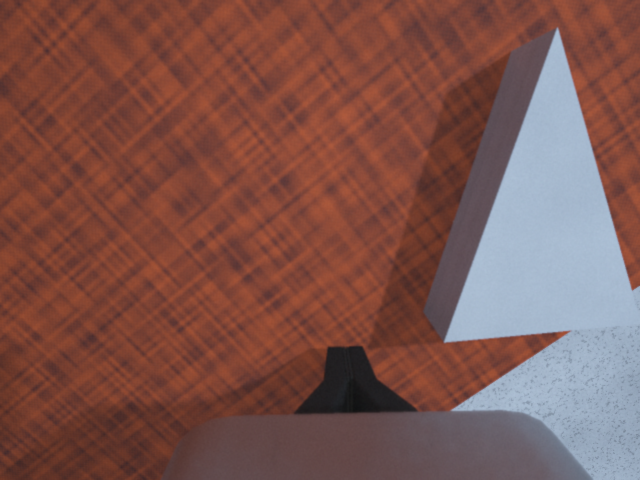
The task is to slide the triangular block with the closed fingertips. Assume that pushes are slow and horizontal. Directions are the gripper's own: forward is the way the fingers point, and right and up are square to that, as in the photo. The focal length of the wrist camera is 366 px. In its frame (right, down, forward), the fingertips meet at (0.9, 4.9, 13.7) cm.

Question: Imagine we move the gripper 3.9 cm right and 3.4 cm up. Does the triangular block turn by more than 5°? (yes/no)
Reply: yes

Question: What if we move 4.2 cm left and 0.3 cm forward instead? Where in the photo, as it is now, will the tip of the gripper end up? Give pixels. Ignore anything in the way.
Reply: (234, 368)

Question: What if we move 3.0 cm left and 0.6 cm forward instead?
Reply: (265, 362)

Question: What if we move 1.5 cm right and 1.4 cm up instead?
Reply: (385, 336)
